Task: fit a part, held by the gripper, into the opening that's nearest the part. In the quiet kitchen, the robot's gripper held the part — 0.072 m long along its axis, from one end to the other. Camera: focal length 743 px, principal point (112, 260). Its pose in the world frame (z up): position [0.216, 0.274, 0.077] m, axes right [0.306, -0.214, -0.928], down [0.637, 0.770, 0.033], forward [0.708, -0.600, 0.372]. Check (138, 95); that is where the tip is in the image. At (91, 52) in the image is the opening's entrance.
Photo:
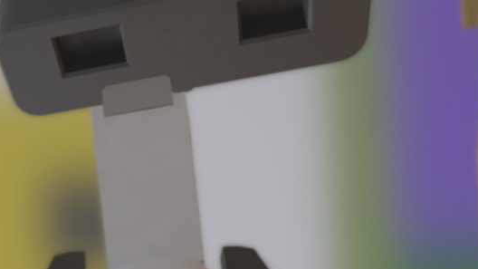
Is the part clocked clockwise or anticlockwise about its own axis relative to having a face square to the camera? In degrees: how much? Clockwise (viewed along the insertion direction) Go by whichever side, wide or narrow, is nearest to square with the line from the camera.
Anticlockwise, 4°
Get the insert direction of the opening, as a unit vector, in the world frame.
[-0.07, -0.97, 0.25]
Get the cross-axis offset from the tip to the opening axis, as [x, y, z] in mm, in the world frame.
[-1.3, 2.2, 8.1]
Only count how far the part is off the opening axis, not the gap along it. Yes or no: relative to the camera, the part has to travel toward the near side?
No
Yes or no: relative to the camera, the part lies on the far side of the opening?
No
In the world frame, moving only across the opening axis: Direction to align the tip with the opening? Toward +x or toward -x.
-x
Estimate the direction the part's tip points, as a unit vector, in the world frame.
[-0.07, -0.97, 0.25]
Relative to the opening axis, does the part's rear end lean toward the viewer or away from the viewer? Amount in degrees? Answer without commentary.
0°
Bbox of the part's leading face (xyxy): [106, 75, 169, 115]
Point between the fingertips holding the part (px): (153, 254)
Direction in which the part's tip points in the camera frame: [-0.05, -0.78, 0.63]
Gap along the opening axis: 15.6 mm
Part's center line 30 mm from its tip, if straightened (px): (151, 215)
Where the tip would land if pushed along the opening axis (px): (133, 45)
